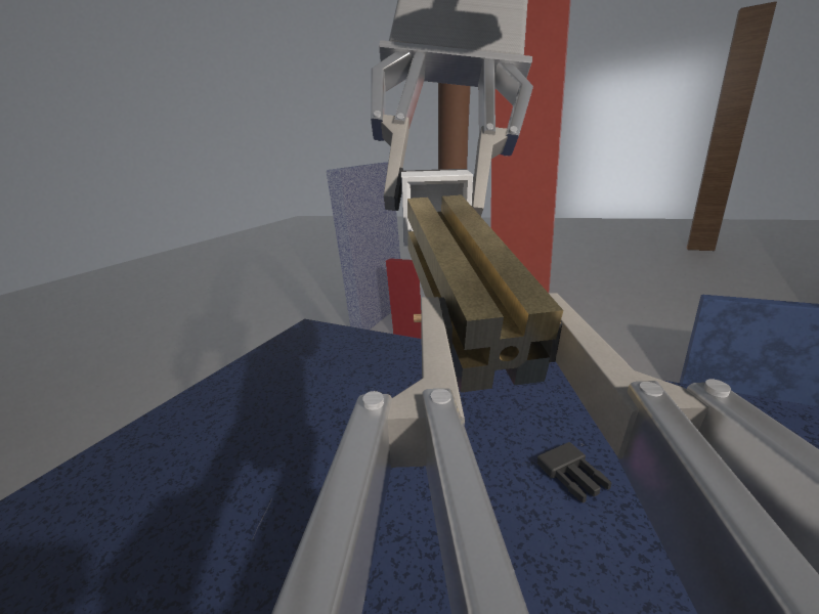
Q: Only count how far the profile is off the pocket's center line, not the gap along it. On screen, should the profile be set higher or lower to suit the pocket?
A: higher
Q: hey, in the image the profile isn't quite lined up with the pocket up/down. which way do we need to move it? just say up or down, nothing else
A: up
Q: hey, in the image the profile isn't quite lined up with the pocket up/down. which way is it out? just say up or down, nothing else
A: down
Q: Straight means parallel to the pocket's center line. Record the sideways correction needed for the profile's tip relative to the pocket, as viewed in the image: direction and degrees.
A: Right, 7.9°
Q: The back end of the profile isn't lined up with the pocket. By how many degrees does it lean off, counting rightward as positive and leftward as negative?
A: +7.9°
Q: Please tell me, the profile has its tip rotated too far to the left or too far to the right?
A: Too far to the left.
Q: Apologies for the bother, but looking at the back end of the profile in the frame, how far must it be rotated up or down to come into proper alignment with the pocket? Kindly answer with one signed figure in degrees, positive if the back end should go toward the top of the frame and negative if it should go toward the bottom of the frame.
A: +7.2°
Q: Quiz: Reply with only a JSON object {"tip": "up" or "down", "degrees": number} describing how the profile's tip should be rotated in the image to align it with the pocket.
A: {"tip": "down", "degrees": 7.2}
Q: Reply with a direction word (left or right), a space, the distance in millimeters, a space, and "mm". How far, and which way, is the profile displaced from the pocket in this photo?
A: left 2.4 mm
